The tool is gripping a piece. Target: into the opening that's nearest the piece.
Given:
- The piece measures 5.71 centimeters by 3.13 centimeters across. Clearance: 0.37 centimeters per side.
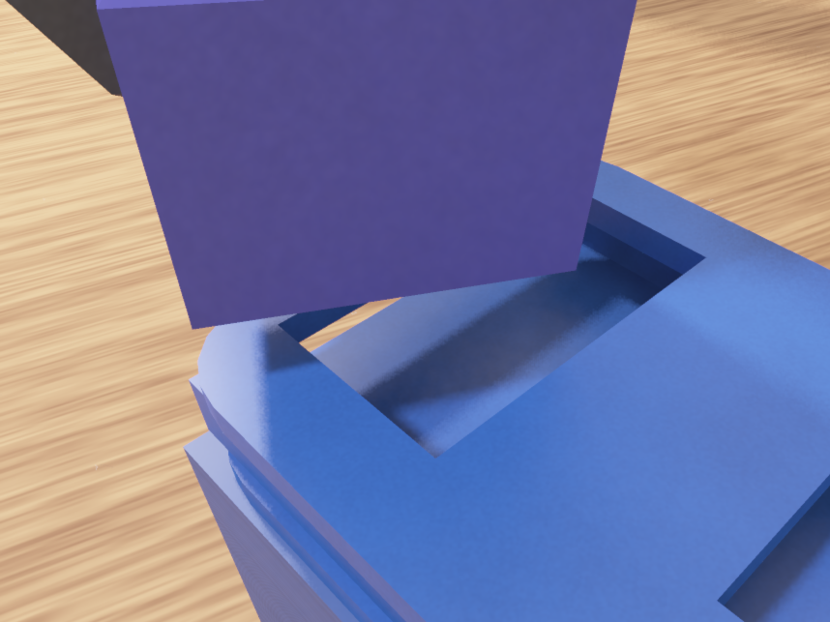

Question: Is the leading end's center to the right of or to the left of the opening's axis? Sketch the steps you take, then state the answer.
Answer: Leading end at (374, 232), opening at (501, 289)
Gap along the axis ≈ 12.3 mm
Pushed straight in, it lands at (381, 292)
Its miss has a component of 119.7 px to the left
Scale that way ≈ 5.88 px/mm
Offset = 119.7 / 5.88 = 20.4 mm
Answer: Left

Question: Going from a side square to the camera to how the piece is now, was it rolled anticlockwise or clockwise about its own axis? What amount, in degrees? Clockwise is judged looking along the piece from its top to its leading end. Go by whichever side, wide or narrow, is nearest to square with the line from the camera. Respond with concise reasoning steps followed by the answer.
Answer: Across its leading end, its midline runs from (190, 257) to (538, 210)
Square to the camera, that would run from (190, 234) to (545, 230)
So it's rolled about 11° anticlockwise
Answer: Anticlockwise, 11°

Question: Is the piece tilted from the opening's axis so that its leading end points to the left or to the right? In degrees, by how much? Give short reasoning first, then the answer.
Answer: Leading end at (374, 232)
30 mm back along its center line: (367, 55)
If it were straight, that would be at (349, 45)
The difference has a component of 19.0 px to the right
At about 7.68 px/mm, that's 19.0 / 7.68 = 2.5 mm
Its top leans asin(2.5 / 30) = 5° that way, so its leading end points to the left
Answer: Left, 5°

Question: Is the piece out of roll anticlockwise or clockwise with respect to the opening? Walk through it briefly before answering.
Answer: Across its leading end, its midline runs from (190, 257) to (538, 210)
Matched to the opening, that would run from (219, 313) to (498, 167)
So it's rolled about 27° clockwise
Answer: Clockwise

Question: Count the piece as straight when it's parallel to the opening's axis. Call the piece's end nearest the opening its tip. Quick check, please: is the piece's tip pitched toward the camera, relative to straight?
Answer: No
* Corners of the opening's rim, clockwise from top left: (277, 324), (547, 173), (706, 257), (435, 458)
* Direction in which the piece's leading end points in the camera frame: [-0.09, 0.64, 0.77]
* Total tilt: 7°
